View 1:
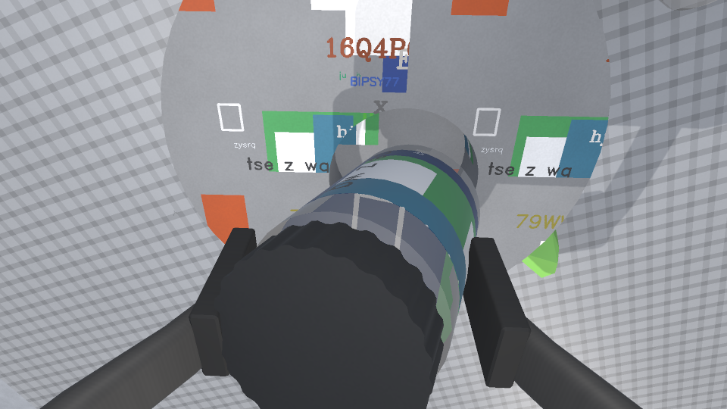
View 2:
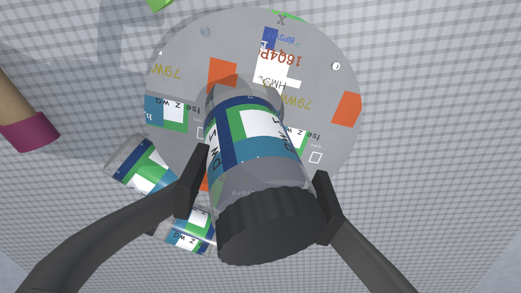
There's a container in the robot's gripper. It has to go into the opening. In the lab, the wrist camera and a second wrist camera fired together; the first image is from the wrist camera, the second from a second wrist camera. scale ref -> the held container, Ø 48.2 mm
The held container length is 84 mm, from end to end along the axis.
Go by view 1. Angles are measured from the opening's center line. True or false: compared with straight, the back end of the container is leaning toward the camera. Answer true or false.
true
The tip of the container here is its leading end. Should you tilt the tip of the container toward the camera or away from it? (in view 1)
toward
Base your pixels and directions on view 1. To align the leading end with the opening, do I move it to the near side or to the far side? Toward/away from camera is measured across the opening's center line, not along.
near side
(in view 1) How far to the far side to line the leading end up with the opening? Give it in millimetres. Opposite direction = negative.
-3.4
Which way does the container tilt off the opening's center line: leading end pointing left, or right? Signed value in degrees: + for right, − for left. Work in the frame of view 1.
+16
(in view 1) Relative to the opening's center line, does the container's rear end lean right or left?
left
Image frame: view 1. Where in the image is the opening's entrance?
(402, 180)
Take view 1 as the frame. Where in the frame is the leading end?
(412, 209)
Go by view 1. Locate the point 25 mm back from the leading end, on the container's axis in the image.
(394, 235)
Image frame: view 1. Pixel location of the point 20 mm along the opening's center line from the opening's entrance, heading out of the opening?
(406, 206)
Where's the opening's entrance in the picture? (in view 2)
(244, 113)
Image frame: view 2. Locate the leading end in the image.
(239, 118)
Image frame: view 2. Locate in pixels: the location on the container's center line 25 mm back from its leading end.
(246, 144)
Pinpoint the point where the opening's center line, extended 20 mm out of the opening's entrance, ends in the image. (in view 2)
(242, 125)
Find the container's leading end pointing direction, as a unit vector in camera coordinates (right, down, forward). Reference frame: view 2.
[-0.24, -0.70, 0.68]
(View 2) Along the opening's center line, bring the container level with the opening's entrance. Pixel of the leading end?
(241, 109)
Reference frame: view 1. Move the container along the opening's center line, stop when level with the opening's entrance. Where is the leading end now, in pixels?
(409, 187)
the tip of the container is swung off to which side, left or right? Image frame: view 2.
left
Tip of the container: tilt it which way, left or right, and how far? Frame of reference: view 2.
18° to the right
